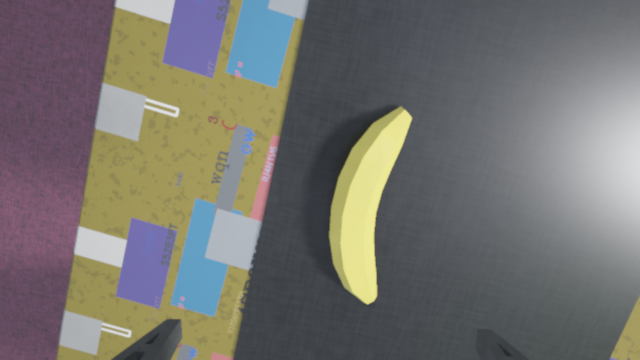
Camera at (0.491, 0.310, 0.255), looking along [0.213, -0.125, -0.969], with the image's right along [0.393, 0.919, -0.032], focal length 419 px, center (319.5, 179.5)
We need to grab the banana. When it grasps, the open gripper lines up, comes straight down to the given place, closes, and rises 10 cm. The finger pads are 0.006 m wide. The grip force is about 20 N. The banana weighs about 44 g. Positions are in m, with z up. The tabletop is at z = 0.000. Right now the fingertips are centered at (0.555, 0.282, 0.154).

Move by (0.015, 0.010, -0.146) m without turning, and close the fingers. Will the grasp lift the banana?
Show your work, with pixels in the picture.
Open fingertips: (289, 204) and (420, 207)
Their height above the table: 0.008 m
Way in: clear.
The fingers overlap it by 0.016 m from their tips.
Width at the pads: 0.027 m
Once gripped, the pads press on it about 5° from head-on.
Weight: about 44 g
Center of mass: (361, 210), 0.005 m horizontally from the middle of where it's gripped
The pads can hold that.
Answer: Yes.
